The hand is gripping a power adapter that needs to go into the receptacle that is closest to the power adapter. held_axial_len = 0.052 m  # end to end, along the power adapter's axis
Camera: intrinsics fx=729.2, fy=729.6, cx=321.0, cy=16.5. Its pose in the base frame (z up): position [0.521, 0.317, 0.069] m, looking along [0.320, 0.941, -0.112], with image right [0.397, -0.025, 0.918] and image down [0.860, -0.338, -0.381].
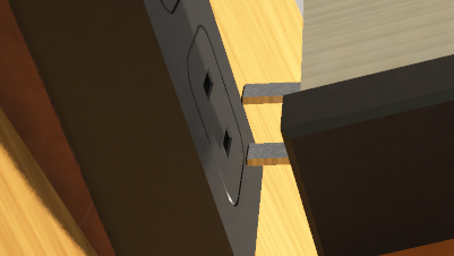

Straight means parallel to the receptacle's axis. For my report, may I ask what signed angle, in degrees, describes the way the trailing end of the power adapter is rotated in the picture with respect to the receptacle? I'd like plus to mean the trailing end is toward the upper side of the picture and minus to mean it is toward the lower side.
-11°
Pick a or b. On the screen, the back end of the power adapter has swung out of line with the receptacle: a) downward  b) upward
a
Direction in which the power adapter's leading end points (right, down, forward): [-1.00, 0.04, -0.01]
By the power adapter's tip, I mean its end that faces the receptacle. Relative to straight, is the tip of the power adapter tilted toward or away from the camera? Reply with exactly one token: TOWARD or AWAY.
TOWARD
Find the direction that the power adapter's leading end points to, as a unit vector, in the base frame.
[-0.37, 0.01, -0.93]
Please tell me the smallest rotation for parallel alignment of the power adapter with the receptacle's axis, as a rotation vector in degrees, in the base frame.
[0, -12, 0]
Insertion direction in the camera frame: [-0.97, 0.24, 0.06]
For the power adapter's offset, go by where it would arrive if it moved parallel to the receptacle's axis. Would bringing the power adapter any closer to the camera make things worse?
Yes
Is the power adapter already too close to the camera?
Yes
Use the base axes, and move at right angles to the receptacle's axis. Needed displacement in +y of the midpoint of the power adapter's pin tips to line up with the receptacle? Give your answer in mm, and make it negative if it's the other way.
3.3
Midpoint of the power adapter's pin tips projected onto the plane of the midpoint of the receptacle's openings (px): (219, 130)
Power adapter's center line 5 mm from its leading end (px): (270, 123)
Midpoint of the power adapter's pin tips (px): (244, 124)
